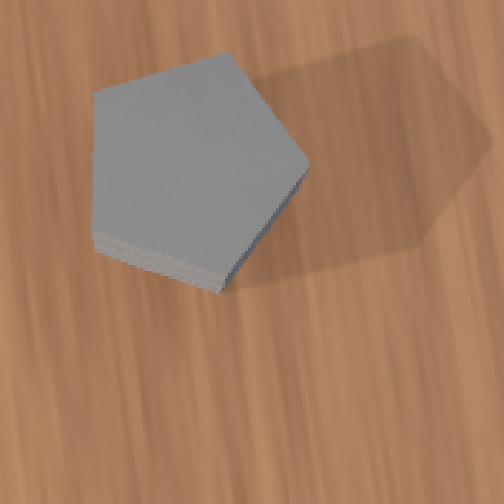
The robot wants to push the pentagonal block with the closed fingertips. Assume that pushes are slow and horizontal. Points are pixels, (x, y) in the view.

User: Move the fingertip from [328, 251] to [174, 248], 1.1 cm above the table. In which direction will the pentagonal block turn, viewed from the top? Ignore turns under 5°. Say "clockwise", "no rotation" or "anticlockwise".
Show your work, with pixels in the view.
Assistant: In the view, it goes mostly left.
The center of mass is at [188, 176]. Projected to the push's height, it's at [187, 180].
The push's line passes below the center of mass.
Pushing left, below the center of mass, turns it clockwise.
Answer: clockwise
